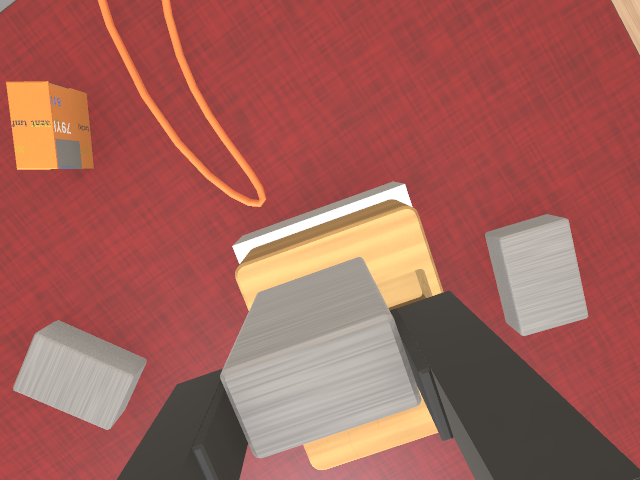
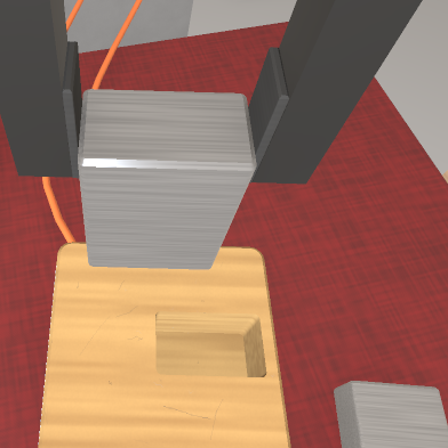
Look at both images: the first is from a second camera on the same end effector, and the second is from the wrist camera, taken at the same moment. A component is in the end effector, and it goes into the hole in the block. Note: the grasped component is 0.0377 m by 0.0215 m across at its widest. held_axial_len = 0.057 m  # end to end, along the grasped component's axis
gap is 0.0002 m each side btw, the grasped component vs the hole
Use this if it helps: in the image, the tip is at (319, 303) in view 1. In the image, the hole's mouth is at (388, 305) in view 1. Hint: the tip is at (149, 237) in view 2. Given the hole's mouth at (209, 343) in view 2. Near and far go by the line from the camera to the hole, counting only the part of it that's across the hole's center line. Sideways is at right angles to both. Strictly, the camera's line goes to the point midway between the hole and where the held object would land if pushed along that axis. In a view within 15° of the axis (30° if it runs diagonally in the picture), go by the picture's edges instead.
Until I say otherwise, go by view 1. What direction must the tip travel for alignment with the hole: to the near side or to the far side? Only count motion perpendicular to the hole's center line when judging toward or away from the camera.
Far side
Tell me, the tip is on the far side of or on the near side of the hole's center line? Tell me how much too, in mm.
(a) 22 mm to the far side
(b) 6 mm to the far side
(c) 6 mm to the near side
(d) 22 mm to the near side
d
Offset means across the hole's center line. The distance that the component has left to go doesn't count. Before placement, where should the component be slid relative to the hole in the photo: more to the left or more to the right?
It should be slid more to the right.
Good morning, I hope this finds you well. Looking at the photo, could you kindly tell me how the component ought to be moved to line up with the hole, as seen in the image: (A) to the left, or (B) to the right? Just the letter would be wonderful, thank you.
B
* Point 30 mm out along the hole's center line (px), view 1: (402, 332)
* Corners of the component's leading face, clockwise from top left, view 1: (259, 294), (359, 259), (378, 311), (280, 345)
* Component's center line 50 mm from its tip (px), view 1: (321, 374)
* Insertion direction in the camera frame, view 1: [-0.01, -0.17, 0.99]
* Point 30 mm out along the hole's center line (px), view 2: (225, 318)
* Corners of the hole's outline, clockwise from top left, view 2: (155, 311), (259, 314), (267, 377), (156, 374)
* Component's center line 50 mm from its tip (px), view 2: (163, 144)
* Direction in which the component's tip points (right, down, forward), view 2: [-0.02, 0.54, 0.84]
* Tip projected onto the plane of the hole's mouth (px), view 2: (143, 279)
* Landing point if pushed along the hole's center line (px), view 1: (318, 275)
